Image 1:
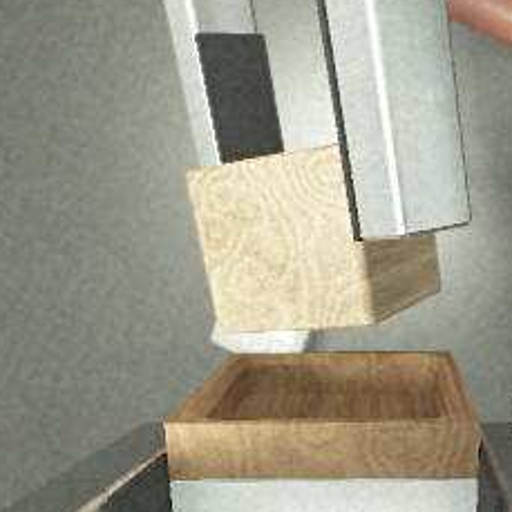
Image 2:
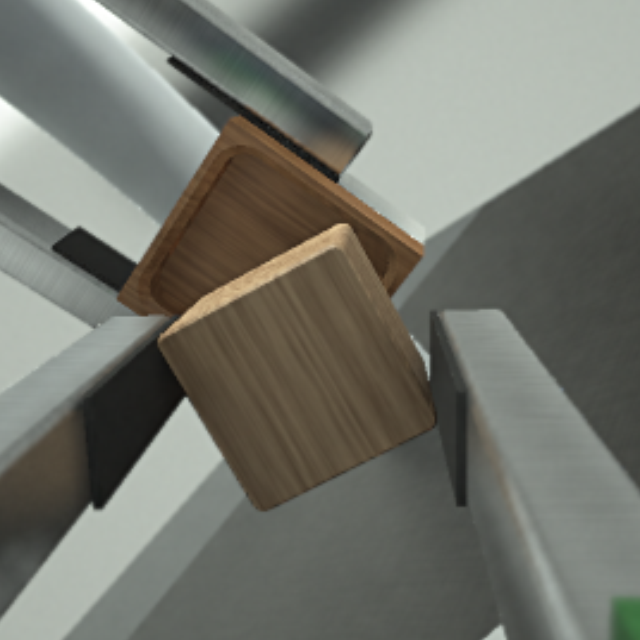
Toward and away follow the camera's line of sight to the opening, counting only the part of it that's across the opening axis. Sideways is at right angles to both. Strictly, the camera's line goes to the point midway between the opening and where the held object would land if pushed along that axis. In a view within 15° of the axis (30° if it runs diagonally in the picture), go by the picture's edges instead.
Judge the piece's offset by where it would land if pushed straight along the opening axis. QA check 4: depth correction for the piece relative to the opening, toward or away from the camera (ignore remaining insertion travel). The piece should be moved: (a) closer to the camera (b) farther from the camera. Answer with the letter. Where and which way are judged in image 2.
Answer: a
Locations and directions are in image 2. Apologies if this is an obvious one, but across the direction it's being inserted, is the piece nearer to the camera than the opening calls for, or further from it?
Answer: further
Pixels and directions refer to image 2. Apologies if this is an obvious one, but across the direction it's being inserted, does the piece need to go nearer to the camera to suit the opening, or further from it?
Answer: nearer
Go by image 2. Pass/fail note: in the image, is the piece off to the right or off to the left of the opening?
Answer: Off to the right
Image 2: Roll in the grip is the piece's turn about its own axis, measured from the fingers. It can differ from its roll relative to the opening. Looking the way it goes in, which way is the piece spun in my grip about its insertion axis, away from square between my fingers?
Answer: Counterclockwise
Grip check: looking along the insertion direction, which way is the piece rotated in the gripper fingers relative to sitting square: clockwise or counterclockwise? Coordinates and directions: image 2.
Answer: Counterclockwise
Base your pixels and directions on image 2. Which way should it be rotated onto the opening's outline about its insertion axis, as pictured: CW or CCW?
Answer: CCW
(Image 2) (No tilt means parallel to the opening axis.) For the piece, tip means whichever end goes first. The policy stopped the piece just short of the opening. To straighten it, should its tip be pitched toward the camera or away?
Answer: Its tip should be pitched toward the camera.
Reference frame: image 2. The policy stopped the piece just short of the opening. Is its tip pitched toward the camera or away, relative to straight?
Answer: Its tip is pitched away from the camera.
